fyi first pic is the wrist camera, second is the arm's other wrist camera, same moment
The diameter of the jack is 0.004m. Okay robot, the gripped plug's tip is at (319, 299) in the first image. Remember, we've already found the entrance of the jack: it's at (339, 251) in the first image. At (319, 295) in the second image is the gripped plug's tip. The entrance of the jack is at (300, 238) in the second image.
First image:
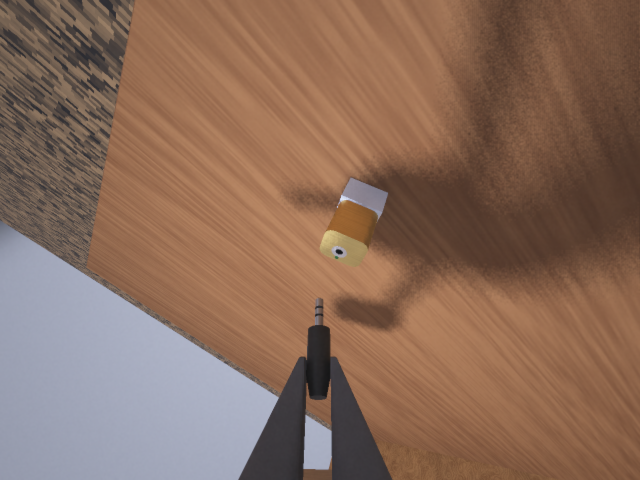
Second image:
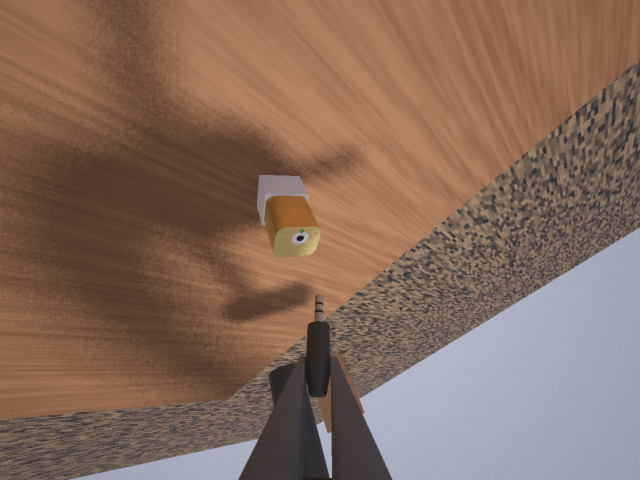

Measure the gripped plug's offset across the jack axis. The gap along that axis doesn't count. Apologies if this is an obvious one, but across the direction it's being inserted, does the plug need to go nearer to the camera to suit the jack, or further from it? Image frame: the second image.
nearer
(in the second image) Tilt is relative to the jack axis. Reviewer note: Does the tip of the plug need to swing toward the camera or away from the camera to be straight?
The tip needs to swing 4.2° toward the camera.
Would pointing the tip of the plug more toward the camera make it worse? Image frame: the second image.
No
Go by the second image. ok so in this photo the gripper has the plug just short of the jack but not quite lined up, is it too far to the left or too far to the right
too far to the left
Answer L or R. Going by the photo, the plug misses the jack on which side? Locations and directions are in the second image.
L
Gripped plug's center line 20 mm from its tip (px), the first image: (318, 345)
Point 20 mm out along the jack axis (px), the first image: (326, 281)
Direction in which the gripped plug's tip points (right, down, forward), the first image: [0.01, -0.72, 0.70]
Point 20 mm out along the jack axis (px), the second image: (312, 268)
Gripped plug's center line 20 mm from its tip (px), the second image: (318, 341)
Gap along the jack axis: 32 mm
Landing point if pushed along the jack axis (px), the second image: (299, 243)
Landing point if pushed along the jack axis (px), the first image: (340, 247)
